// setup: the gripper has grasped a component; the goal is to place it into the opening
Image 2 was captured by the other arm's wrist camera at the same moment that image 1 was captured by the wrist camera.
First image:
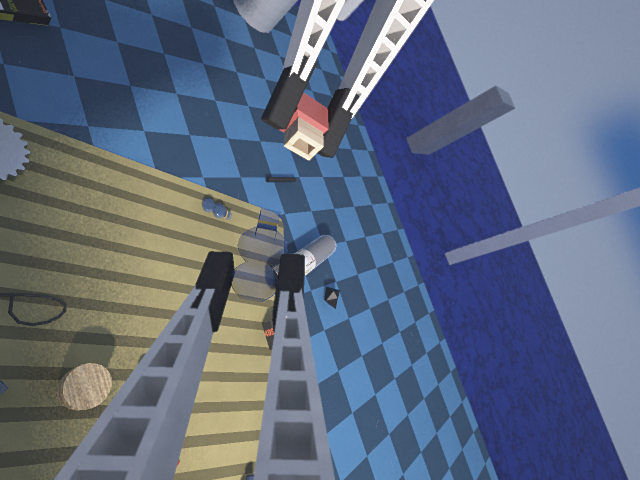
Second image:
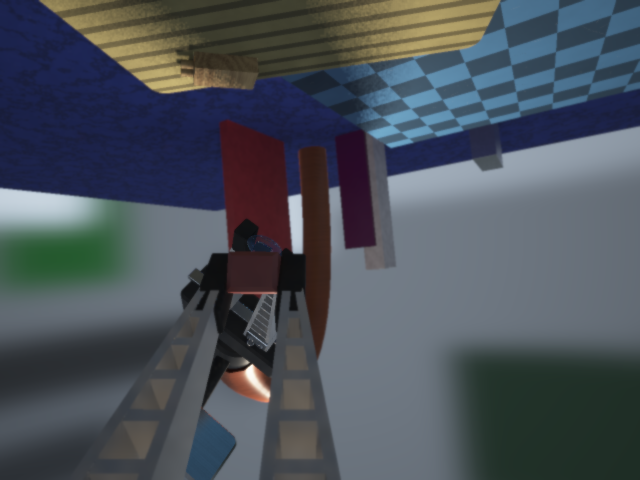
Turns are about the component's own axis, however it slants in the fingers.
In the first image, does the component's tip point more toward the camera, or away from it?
away
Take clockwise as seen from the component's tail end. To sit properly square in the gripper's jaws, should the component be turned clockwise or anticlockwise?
anticlockwise
